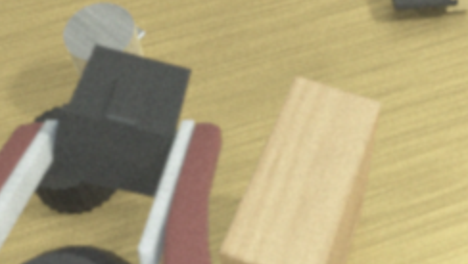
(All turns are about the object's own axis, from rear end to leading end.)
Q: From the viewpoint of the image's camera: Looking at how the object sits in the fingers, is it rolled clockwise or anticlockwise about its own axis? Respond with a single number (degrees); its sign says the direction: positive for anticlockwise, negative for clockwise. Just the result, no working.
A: -19

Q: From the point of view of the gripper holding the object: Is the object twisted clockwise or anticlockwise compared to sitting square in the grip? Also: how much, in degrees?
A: Clockwise, 19°

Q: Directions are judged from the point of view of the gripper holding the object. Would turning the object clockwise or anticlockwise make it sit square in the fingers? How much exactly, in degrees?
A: Anticlockwise, 19°
